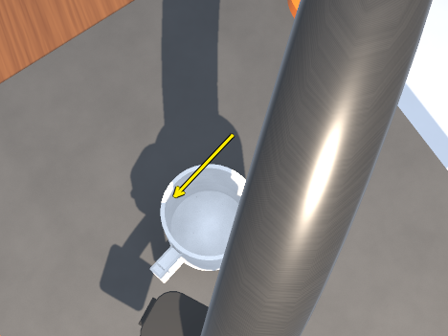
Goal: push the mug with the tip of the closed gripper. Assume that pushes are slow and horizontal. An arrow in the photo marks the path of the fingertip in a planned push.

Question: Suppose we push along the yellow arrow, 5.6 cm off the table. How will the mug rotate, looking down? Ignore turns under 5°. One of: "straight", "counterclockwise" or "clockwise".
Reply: counterclockwise
